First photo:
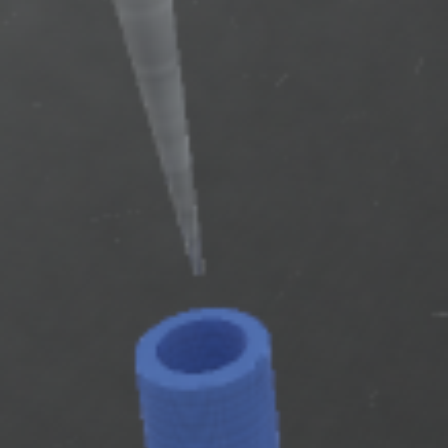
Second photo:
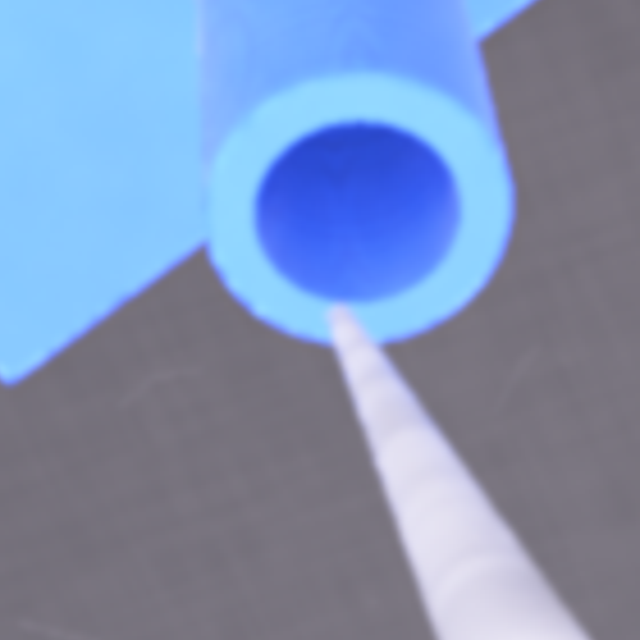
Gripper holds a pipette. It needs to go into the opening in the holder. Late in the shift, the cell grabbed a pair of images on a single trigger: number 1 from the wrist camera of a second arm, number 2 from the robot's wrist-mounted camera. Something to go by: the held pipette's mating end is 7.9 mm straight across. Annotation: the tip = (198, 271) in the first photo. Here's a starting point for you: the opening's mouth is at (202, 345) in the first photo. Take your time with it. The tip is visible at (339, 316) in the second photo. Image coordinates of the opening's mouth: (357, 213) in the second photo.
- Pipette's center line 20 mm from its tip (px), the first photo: (177, 166)
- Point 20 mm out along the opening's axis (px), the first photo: (188, 231)
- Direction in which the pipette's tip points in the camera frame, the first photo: [0.05, 0.84, 0.54]
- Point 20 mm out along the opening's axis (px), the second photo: (378, 365)
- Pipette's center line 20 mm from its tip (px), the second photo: (411, 454)
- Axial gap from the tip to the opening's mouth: 12 mm
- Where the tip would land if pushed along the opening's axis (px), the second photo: (329, 230)
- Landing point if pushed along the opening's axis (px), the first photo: (206, 336)
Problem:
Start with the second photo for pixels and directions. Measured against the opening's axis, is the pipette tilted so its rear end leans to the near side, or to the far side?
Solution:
Near side
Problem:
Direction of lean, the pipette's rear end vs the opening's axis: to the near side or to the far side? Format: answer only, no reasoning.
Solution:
Near side
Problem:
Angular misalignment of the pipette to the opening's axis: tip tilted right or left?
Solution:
Left
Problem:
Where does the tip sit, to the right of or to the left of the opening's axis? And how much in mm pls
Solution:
2 mm left
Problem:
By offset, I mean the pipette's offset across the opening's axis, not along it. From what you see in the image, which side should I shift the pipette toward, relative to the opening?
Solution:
The right
